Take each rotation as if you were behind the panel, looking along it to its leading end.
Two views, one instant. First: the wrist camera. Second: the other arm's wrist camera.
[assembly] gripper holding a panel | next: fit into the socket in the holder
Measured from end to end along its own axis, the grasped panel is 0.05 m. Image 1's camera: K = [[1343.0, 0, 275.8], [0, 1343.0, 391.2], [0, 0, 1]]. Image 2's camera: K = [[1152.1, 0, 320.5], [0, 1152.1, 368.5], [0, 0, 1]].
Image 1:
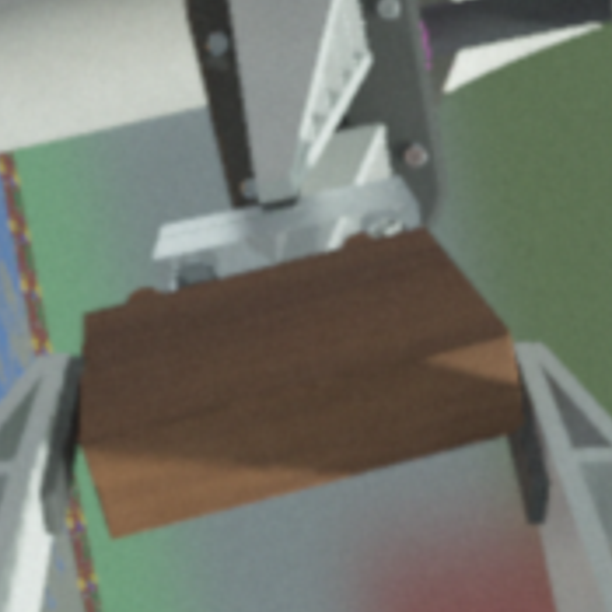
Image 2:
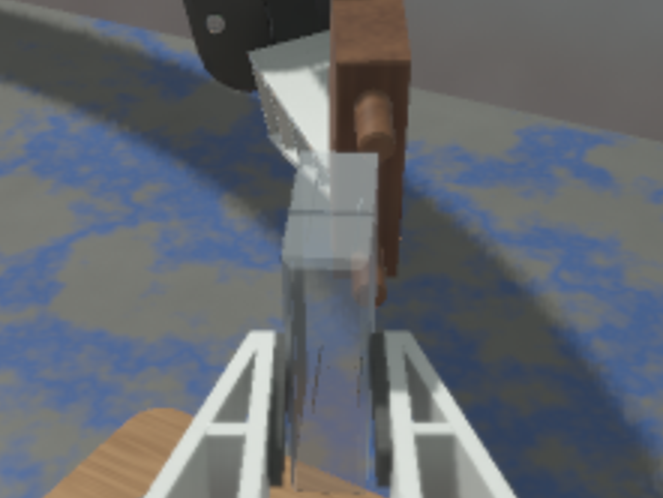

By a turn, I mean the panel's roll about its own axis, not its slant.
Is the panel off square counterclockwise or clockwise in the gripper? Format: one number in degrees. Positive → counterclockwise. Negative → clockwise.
11
